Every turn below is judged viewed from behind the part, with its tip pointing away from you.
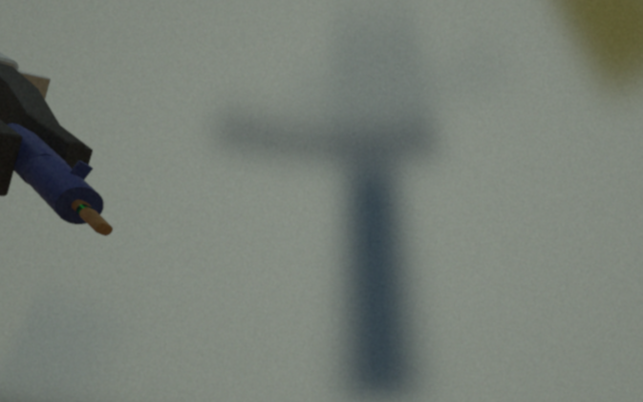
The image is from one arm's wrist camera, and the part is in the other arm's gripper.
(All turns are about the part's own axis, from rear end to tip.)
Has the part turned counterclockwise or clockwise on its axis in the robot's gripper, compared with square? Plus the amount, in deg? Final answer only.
counterclockwise, 22°

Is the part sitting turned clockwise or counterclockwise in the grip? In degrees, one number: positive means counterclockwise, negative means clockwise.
+22
